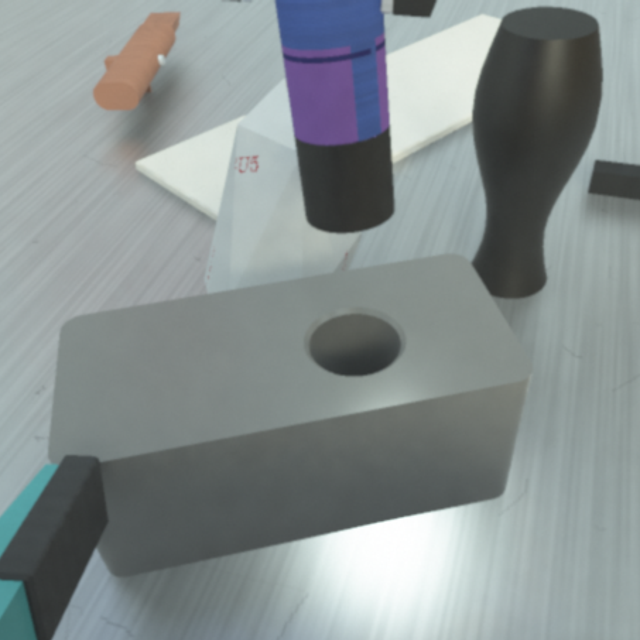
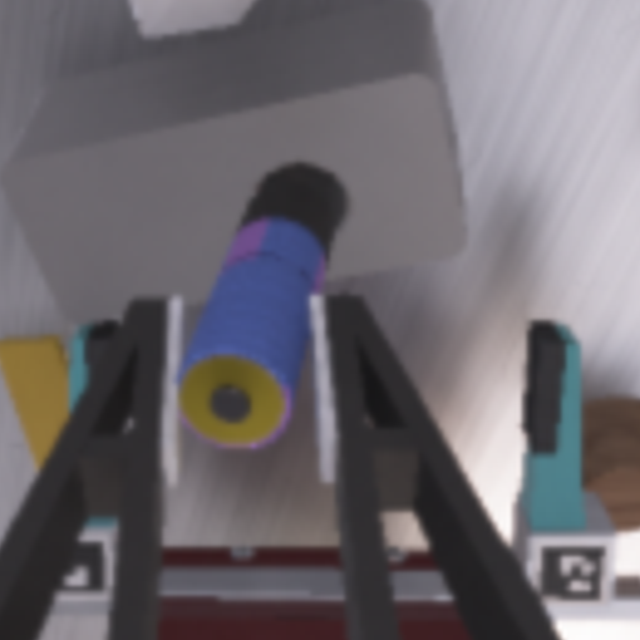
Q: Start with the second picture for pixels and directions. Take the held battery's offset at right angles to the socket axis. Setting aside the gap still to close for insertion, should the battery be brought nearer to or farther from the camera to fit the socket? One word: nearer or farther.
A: farther

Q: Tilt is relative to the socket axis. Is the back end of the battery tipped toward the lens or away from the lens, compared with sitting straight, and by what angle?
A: Toward the lens, 6.4°

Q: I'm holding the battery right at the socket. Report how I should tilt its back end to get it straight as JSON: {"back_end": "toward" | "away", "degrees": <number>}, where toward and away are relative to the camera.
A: {"back_end": "away", "degrees": 6.4}

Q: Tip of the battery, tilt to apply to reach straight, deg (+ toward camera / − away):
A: 6.4°

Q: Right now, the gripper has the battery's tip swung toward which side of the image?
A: Right

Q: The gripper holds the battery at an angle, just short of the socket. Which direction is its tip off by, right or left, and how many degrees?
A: Right, 4.8 degrees

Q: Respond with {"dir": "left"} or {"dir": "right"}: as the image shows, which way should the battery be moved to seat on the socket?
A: {"dir": "right"}
